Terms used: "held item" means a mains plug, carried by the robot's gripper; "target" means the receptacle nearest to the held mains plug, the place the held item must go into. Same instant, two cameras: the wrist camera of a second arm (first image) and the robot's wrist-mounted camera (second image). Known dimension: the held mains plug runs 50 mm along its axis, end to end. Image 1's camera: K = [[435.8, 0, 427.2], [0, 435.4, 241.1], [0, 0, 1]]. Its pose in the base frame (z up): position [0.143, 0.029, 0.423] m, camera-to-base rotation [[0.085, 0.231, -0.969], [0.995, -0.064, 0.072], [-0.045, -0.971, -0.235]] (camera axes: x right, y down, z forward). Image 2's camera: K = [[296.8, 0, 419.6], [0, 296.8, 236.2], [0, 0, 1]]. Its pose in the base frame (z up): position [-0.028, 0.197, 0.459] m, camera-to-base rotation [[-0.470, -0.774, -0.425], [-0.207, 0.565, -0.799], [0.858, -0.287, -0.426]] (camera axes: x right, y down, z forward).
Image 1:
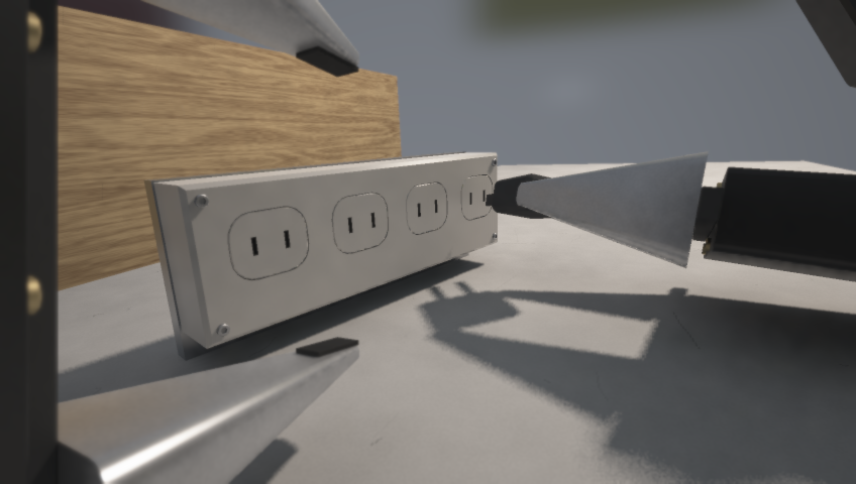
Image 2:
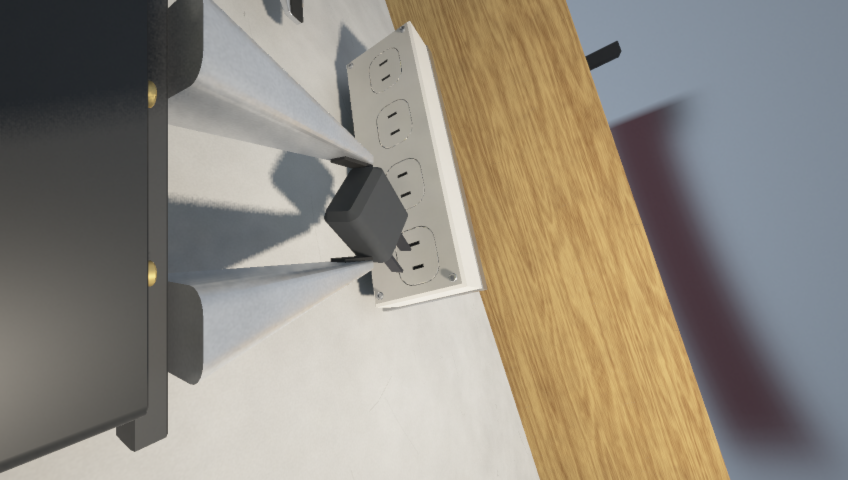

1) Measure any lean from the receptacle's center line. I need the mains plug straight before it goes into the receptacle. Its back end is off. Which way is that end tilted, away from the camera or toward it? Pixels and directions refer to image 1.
Toward the camera.
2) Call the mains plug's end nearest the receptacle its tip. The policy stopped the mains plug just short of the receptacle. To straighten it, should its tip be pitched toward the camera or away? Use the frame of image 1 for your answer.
Its tip should be pitched toward the camera.
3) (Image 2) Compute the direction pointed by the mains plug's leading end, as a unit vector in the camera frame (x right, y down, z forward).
[0.35, 0.61, 0.71]
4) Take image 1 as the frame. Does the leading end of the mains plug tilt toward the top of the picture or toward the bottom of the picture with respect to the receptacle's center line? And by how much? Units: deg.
down, 6°
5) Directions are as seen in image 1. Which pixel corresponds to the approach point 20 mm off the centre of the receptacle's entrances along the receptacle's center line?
x=507, y=199
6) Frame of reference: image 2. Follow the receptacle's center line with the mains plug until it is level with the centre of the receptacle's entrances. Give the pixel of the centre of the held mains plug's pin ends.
x=412, y=262
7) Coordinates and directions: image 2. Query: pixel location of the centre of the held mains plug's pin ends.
x=402, y=260
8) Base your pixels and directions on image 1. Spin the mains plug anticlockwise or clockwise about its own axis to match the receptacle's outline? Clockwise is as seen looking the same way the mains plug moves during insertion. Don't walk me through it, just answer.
anticlockwise
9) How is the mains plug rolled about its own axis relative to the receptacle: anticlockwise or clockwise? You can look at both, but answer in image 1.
clockwise
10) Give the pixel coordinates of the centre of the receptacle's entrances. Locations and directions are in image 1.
x=477, y=197
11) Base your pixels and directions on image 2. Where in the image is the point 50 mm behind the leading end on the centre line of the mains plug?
x=350, y=188
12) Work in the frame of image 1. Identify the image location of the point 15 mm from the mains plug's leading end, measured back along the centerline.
x=511, y=200
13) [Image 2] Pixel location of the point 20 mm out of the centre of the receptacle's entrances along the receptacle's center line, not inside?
x=395, y=249
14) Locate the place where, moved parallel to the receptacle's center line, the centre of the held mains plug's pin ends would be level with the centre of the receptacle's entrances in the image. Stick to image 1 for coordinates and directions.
x=481, y=201
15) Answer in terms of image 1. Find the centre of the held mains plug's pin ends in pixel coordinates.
x=496, y=202
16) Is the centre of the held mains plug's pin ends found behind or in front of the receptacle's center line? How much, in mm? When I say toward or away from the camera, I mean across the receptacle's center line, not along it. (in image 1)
behind, 3.8 mm
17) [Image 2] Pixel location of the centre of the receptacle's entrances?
x=416, y=255
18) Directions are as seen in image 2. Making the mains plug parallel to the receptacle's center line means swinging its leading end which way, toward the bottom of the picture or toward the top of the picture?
up
